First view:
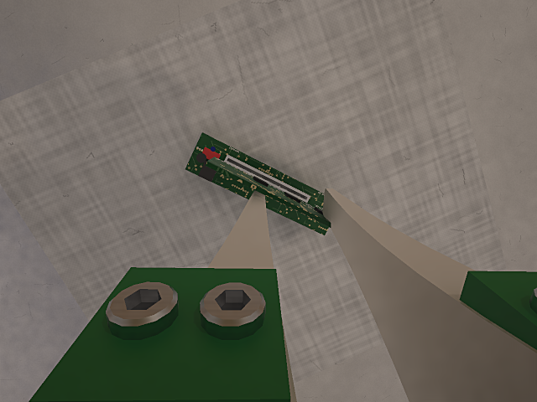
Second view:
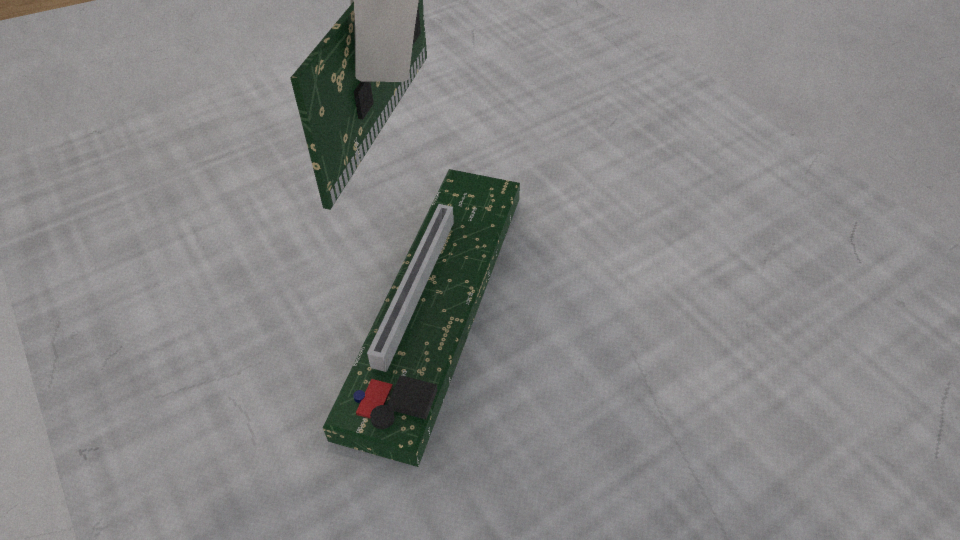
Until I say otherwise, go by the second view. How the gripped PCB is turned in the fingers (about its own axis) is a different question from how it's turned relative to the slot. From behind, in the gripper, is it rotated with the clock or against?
with
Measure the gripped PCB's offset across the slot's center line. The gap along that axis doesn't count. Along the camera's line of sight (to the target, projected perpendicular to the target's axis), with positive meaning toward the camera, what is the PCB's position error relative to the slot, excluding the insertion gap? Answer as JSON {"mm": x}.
{"mm": 4}
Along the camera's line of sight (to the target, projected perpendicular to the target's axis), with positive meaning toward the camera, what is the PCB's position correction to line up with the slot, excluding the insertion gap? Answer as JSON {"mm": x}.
{"mm": -4}
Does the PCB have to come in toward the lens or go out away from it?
out
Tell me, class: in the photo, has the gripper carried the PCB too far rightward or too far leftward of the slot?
It has carried it too far leftward.
